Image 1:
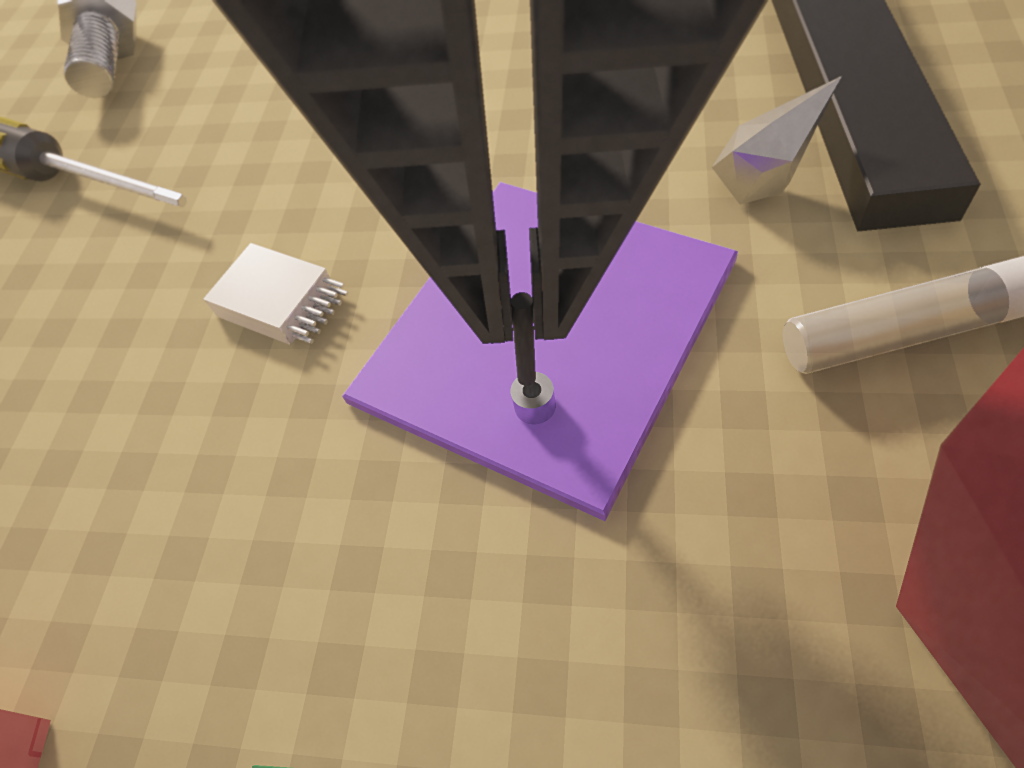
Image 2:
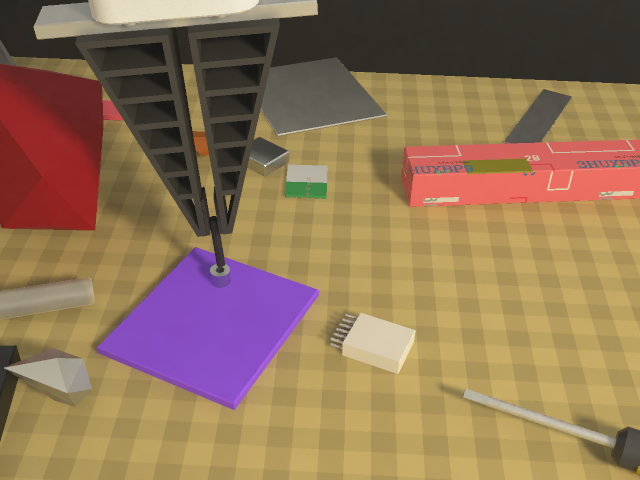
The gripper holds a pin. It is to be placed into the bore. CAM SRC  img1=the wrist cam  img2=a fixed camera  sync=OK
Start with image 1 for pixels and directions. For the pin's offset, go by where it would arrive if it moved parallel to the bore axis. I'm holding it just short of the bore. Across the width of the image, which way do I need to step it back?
To the right.
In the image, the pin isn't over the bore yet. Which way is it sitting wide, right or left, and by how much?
Left, 0.6 mm
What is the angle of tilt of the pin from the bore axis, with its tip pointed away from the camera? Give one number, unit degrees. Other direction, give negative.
+1
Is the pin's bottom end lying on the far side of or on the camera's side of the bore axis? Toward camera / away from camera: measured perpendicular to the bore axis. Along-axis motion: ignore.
Far side
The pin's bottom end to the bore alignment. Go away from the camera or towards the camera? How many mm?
0.8 mm towards
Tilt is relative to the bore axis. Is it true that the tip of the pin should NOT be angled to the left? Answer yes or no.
yes
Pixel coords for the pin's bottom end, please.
(526, 377)
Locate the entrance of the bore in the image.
(531, 389)
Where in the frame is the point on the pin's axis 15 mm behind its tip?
(524, 339)
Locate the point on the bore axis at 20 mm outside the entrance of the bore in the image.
(521, 339)
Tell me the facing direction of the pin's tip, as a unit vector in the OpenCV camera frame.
[0.06, 0.52, 0.85]
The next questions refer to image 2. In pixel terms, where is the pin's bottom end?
(221, 264)
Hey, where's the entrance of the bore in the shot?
(219, 269)
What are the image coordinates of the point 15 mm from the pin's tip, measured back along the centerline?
(216, 240)
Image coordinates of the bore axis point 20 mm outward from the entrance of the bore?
(217, 238)
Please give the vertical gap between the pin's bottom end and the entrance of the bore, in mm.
4.1
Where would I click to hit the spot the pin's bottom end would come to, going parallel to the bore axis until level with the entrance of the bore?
(221, 270)
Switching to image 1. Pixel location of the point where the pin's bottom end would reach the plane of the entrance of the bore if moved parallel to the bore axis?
(528, 387)
